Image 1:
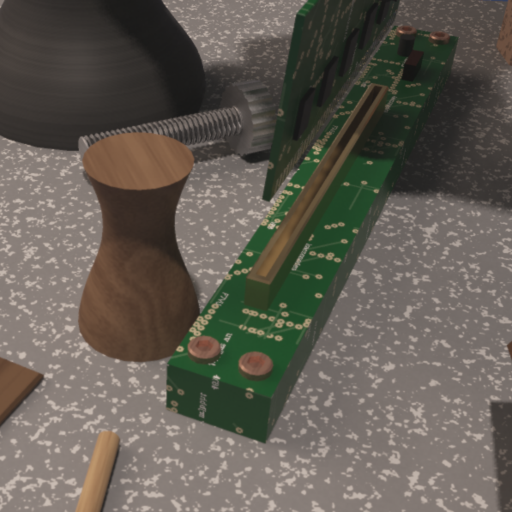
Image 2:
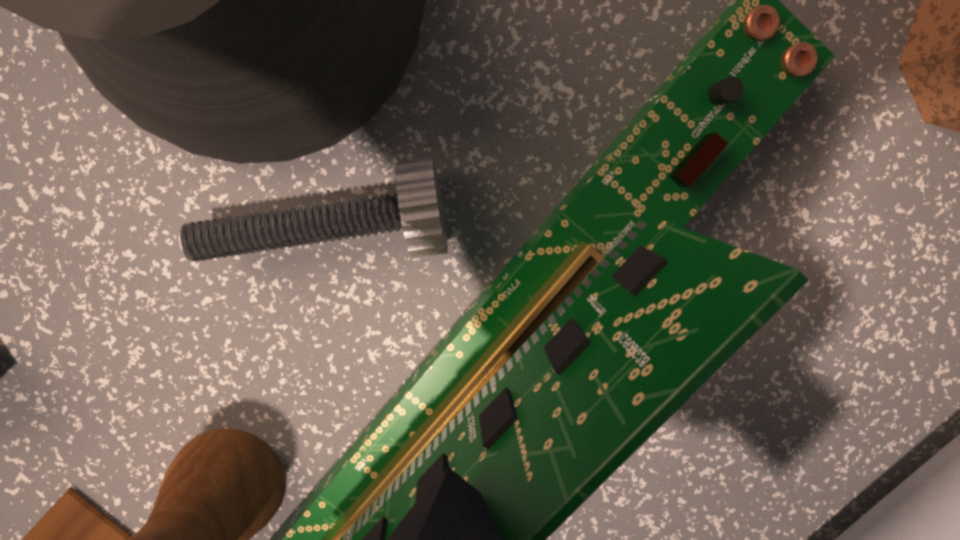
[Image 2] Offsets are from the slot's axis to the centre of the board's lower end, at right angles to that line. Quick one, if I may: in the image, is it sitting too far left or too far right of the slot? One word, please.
right

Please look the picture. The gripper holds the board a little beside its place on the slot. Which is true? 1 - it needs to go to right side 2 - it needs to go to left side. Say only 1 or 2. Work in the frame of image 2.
2

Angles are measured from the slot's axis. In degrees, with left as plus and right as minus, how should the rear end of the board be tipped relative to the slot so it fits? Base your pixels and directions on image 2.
+2°

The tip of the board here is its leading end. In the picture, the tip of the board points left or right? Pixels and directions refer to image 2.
left

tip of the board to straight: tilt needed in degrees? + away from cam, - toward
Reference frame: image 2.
+5°

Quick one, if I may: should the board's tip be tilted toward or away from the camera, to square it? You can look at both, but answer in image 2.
Away

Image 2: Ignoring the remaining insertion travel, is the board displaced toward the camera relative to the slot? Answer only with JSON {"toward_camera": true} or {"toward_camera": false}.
{"toward_camera": true}
